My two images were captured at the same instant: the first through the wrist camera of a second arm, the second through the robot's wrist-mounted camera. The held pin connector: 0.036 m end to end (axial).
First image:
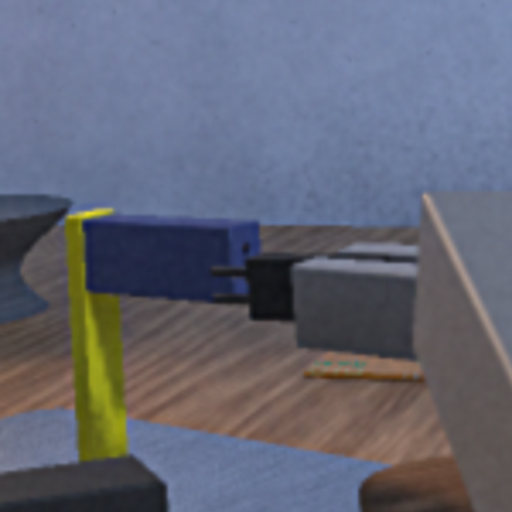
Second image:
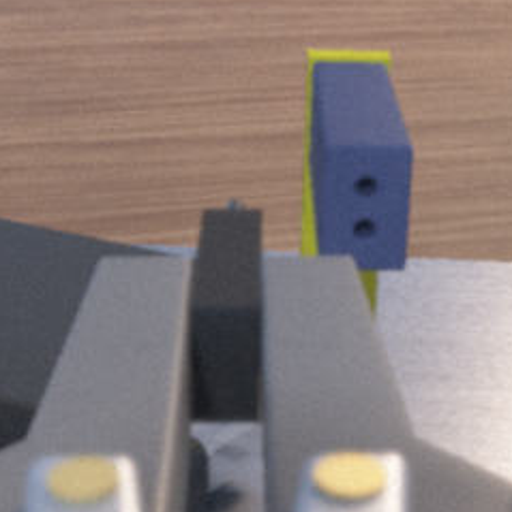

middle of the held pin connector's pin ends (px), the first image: (214, 285)
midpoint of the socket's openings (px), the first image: (247, 262)
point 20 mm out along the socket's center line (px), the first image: (336, 268)
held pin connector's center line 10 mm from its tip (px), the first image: (258, 286)
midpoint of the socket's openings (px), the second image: (365, 209)
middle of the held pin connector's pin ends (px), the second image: (235, 229)
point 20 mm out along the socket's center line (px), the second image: (379, 280)
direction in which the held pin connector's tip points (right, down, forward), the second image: [0.00, -0.29, 0.96]
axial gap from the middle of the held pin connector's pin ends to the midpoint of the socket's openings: 2.5 mm
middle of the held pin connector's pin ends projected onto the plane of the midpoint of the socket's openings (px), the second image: (236, 221)
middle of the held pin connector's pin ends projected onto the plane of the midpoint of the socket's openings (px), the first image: (203, 284)
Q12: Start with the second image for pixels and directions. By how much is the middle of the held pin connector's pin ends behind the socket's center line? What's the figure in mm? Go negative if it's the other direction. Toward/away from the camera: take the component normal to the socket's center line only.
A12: 0.4
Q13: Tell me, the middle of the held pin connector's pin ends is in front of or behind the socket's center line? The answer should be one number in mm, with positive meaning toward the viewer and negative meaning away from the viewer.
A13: -0.4
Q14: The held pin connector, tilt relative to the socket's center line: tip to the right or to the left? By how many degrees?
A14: 0°
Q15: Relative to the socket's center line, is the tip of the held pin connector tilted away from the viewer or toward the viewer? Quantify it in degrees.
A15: 2° away
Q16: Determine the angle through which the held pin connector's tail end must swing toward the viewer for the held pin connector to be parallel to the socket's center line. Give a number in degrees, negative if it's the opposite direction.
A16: -2
